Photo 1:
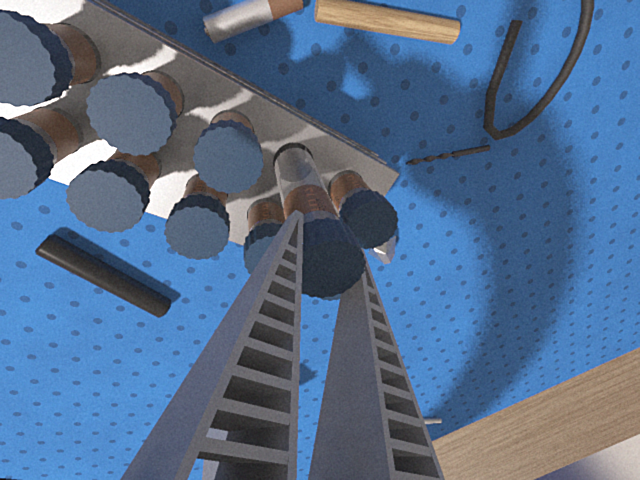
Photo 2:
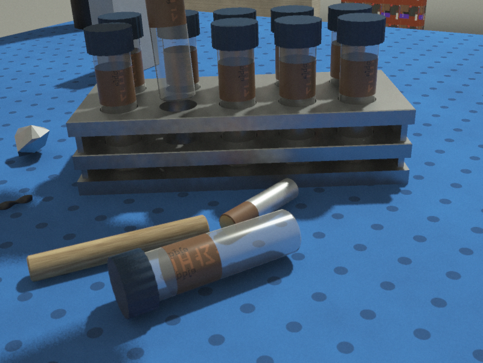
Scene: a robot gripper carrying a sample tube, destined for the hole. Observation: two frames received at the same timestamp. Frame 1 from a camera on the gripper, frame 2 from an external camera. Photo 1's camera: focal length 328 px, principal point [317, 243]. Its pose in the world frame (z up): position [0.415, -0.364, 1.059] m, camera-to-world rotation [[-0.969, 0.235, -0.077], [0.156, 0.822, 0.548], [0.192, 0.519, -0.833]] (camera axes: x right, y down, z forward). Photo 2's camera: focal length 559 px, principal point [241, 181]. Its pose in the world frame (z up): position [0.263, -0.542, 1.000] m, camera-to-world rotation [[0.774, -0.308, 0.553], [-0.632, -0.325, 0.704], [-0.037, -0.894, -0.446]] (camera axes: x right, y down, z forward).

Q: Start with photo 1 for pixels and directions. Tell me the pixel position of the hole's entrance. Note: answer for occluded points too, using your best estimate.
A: [293, 162]
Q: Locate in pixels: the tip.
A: [294, 166]
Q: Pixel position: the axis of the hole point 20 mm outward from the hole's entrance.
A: [299, 178]
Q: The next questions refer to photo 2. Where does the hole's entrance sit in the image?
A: [178, 105]
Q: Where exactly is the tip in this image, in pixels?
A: [177, 97]
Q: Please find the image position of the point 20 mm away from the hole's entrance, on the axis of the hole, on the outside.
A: [174, 65]
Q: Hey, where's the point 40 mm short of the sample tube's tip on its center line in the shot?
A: [166, 14]
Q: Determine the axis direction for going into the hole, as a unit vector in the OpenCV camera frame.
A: [0.04, 0.89, 0.45]
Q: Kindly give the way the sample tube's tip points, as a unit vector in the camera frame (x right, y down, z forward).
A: [0.09, 0.93, 0.36]
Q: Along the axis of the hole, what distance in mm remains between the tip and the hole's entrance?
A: 4 mm
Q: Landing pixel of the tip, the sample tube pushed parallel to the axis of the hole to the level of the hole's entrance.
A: [178, 105]
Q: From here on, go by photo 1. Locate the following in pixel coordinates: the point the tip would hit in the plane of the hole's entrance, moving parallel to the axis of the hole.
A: [293, 163]
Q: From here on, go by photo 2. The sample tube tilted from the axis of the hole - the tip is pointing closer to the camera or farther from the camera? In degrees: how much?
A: closer, 6 degrees
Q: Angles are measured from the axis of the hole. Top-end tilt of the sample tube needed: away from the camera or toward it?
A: The top end needs tilting 6° toward the camera.
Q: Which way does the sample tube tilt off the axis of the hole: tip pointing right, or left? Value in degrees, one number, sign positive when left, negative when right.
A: -2
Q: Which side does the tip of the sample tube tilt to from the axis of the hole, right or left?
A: right
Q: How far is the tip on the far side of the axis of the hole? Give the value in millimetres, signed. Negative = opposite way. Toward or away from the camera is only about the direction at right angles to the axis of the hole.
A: 0
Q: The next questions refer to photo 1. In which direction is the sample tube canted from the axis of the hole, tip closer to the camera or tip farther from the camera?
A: closer
